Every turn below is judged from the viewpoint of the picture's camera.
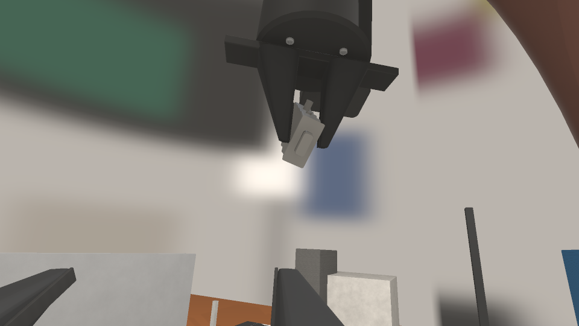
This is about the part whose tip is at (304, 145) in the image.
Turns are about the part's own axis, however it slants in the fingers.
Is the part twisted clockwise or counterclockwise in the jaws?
Clockwise

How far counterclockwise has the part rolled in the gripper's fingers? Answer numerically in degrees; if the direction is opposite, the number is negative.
-15
